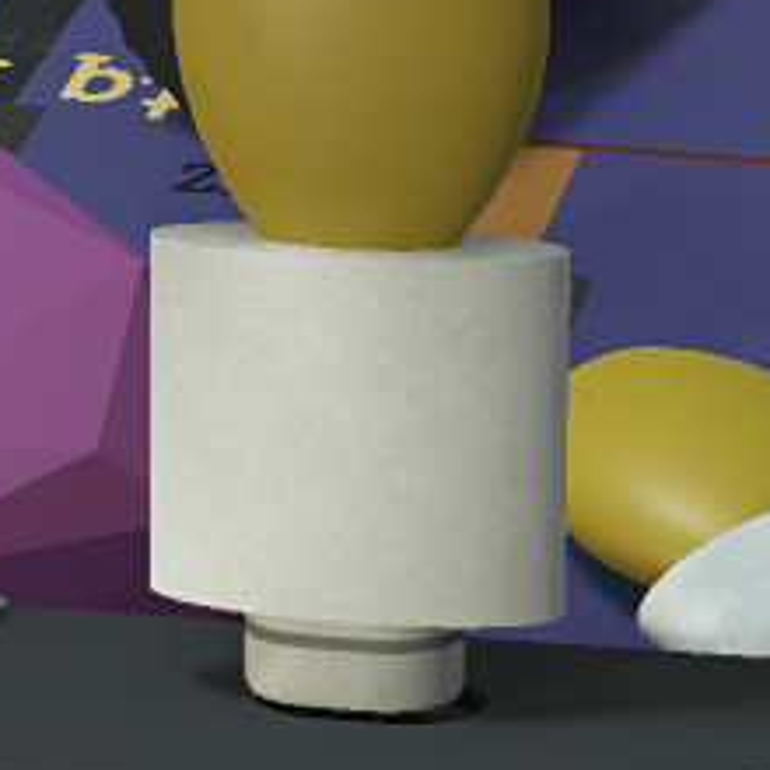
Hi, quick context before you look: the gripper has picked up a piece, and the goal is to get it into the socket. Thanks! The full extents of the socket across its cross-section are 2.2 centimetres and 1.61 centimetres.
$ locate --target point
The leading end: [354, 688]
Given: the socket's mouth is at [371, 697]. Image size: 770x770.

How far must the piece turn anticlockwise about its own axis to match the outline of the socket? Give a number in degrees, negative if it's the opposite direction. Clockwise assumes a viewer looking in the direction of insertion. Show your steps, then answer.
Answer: Across its leading end, its midline runs from [255, 679] to [455, 697]
Matched to the socket, that would run from [253, 681] to [456, 695]
So it's rolled about 4° clockwise
Answer: +4

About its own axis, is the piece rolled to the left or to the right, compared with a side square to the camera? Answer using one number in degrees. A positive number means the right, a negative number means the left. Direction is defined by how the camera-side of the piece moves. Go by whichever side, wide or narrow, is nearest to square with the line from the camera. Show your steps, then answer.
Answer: Across its leading end, its midline runs from [255, 679] to [455, 697]
Square to the camera, that would run from [250, 686] to [458, 690]
So it's rolled about 15° to the left
Answer: -15

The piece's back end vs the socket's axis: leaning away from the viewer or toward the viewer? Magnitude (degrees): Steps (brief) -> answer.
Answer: If it were straight, the piece would be seen about 75° from end-on
It's seen about 75° from end-on
Its back end leans 75 - 75 = 0°
Answer: 0°
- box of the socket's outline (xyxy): [260, 674, 482, 722]
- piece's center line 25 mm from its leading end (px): [356, 440]
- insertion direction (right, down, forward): [0.00, 0.99, 0.17]
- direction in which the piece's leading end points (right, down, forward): [0.00, 0.99, 0.17]

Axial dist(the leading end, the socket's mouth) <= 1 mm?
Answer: yes
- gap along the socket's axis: 0.7 mm
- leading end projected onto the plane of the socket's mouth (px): [354, 695]
